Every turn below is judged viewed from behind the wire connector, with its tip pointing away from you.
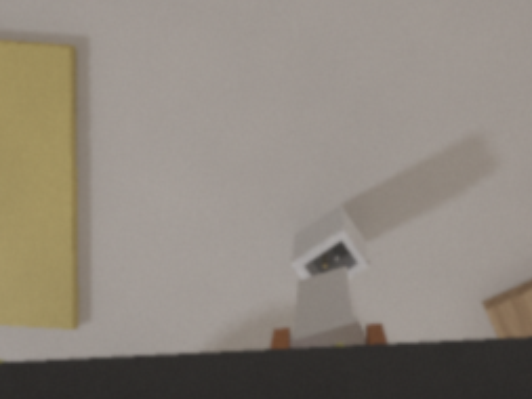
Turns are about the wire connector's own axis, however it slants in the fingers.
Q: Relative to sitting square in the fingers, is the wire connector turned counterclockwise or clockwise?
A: Counterclockwise
